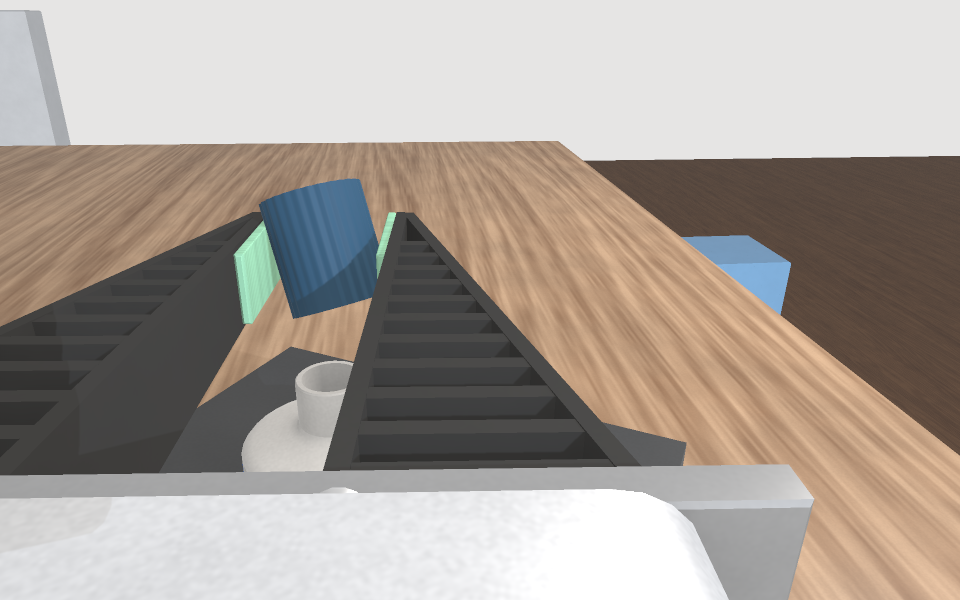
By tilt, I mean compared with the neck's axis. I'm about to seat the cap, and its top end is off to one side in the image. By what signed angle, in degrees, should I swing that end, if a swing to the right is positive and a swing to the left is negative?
12°
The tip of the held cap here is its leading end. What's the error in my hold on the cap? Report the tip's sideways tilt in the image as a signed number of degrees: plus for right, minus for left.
12°
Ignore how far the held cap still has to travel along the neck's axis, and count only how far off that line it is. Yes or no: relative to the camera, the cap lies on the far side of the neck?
Yes
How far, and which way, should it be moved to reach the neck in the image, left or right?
3.9 mm left
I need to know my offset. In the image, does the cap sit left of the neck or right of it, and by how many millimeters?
Right of it, 3.9 mm
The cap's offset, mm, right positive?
3.9 mm
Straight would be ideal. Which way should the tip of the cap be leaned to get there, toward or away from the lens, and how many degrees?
Away from the lens, 22°
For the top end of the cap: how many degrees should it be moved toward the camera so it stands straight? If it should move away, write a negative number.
+22°
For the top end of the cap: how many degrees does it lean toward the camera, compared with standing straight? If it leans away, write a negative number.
-22°
